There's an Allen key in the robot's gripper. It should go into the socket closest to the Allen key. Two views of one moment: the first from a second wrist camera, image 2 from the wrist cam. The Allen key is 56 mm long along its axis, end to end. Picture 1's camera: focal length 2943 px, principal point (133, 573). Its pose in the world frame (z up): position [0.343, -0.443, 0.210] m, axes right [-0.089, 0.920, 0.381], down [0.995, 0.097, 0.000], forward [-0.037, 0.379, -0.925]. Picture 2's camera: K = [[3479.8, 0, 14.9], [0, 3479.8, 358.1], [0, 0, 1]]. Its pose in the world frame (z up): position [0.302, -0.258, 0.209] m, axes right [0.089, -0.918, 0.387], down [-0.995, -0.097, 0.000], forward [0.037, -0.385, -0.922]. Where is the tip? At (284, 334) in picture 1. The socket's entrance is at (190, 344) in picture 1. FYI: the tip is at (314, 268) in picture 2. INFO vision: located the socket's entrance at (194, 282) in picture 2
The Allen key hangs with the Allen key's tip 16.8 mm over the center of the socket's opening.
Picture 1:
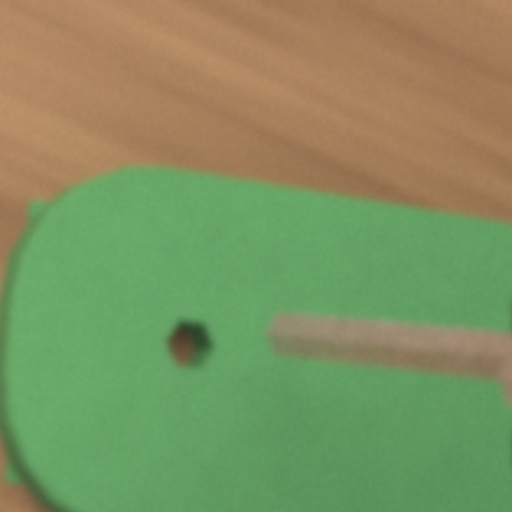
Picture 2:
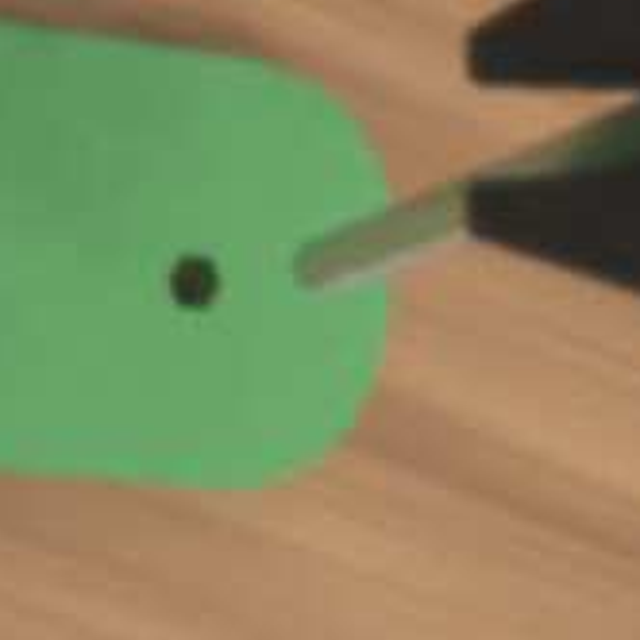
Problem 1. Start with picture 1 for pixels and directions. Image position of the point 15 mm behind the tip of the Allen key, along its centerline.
(402, 345)
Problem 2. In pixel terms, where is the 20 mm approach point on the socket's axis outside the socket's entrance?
(304, 323)
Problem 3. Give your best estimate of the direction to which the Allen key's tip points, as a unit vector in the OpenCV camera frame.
[-0.48, -0.12, 0.87]
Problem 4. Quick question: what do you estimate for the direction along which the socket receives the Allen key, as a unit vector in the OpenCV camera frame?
[-0.38, 0.00, 0.92]
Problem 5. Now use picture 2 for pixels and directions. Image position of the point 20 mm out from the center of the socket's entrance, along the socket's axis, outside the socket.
(339, 275)
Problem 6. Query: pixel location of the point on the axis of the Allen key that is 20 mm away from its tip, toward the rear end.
(445, 215)
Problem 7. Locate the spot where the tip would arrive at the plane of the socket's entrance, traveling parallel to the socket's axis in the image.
(194, 274)
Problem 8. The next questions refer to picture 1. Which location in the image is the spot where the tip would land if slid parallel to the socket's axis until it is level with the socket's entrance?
(190, 350)
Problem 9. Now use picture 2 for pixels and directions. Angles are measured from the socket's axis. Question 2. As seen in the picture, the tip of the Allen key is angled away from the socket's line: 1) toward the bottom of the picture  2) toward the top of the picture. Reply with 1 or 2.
1
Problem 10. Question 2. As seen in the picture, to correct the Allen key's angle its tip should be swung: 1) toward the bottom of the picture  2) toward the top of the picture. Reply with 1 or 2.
2
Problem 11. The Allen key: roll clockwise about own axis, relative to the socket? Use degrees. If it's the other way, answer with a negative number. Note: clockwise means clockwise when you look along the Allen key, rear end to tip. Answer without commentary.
-6
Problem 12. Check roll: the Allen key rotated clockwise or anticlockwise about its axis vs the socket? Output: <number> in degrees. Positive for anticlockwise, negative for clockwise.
+6
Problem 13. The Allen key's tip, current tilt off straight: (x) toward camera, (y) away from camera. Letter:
y
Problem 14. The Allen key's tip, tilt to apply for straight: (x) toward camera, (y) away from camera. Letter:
x
